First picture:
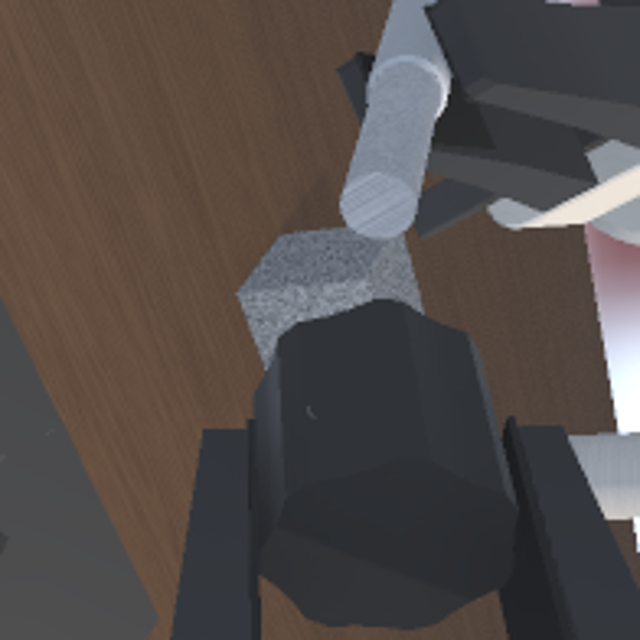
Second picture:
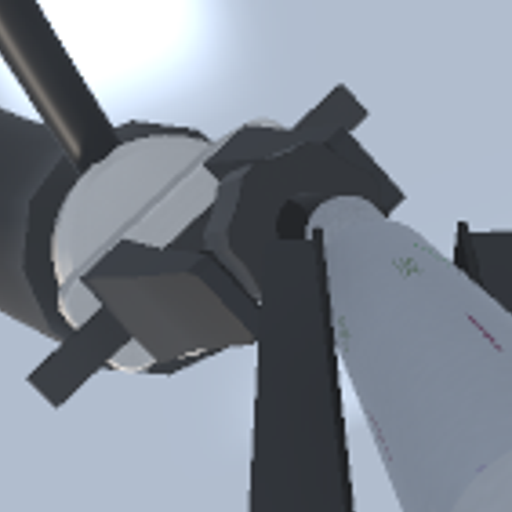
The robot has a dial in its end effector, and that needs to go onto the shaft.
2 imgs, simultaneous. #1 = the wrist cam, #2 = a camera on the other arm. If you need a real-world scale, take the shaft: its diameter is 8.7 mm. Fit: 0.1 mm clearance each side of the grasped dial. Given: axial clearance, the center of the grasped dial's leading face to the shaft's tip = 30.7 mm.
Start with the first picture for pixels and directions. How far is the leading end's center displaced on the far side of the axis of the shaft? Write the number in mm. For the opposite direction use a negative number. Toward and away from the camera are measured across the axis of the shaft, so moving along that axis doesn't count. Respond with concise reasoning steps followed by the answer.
Leading end at [367, 389], shaft at [377, 206]
Gap along the axis ≈ 30.7 mm
Pushed straight on, it lands at [406, 216]
Its miss has a component of 4.2 px away from the camera
Scale that way ≈ 7.63 px/mm
Offset = 4.2 / 7.63 = 0.6 mm
Final answer: 0.6
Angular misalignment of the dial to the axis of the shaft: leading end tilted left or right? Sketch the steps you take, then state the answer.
Leading end at [367, 389]
20 mm back along its center line: [389, 548]
If it were straight, that would be at [333, 544]
The difference has a component of 54.8 px right
At about 12.19 px/mm, that's 54.8 / 12.19 = 4.5 mm
Its tail end leans asin(4.5 / 20) = 13° that way, so its leading end points left
Final answer: Left
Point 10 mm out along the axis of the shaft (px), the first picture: [365, 255]
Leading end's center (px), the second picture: [309, 226]
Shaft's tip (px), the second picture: [346, 236]
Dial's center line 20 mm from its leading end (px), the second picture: [278, 230]
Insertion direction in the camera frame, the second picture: [0.02, 0.19, -0.98]
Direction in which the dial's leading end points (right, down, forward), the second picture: [0.18, 0.04, -0.98]
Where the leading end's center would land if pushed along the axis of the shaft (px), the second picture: [329, 263]
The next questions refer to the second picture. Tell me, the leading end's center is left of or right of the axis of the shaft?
Left
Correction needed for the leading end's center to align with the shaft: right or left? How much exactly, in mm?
Right, 1.8 mm
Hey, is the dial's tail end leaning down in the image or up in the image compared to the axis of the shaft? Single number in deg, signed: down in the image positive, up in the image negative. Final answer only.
9
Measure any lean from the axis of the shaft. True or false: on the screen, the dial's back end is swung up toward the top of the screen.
False
